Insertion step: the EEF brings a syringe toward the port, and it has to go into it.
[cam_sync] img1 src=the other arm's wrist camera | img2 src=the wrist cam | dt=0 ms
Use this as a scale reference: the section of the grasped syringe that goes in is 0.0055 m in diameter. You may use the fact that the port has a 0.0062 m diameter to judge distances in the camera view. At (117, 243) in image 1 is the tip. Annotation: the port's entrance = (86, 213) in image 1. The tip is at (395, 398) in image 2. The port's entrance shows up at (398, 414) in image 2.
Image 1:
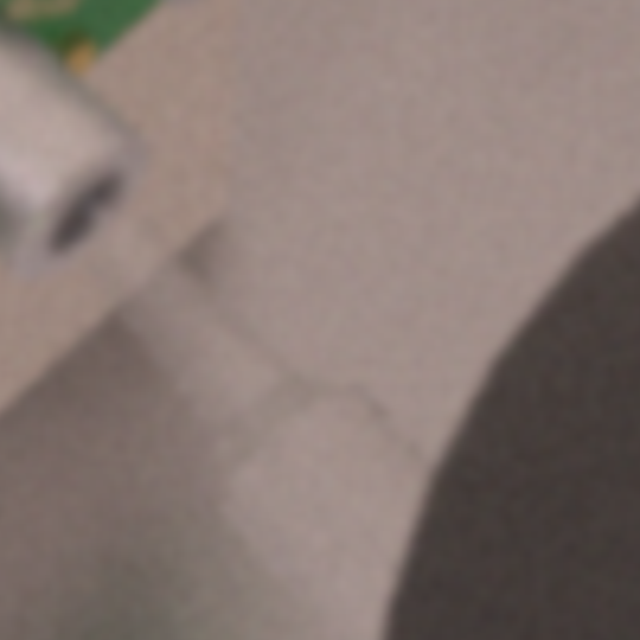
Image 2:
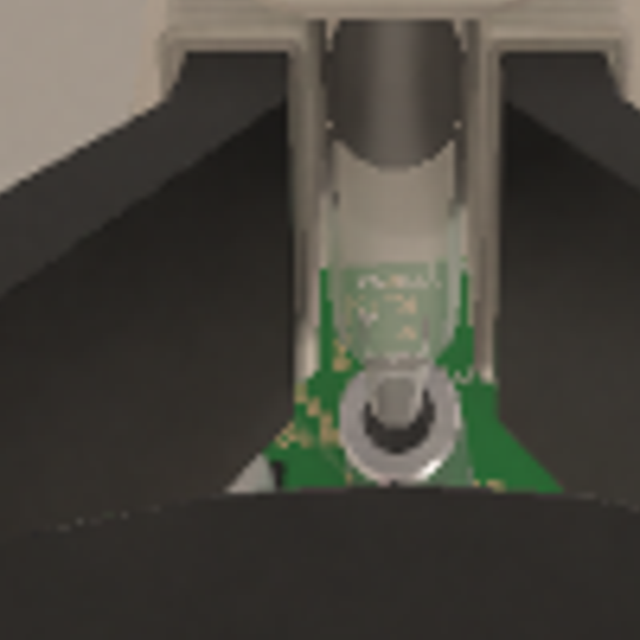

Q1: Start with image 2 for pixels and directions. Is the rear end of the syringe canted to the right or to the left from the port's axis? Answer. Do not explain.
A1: Right
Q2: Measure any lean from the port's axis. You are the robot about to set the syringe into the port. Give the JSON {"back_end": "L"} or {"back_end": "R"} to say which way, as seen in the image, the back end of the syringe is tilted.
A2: {"back_end": "R"}
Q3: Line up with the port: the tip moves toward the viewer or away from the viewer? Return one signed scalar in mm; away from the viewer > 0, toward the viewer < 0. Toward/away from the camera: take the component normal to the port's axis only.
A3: -0.2
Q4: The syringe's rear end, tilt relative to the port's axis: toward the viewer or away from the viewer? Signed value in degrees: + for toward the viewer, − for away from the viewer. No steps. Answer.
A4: +2
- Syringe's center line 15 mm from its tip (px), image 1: (288, 441)
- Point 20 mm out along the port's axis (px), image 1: (345, 451)
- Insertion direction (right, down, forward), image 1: [-0.69, -0.66, 0.28]
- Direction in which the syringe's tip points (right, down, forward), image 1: [-0.61, -0.73, 0.31]
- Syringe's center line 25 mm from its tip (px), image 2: (395, 244)
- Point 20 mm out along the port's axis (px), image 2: (369, 297)
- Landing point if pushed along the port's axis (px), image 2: (398, 411)
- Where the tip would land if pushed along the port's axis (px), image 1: (86, 215)
